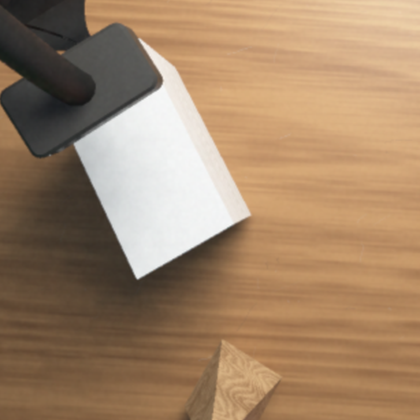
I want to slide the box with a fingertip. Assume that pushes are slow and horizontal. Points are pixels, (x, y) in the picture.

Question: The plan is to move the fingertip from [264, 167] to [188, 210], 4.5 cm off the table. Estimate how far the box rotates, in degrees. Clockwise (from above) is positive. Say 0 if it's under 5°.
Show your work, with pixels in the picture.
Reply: In the picture, it goes mostly left.
The center of mass is at [159, 157].
The push's line passes below the center of mass.
Pushing left, below the center of mass, turns it clockwise.
Answer: 34
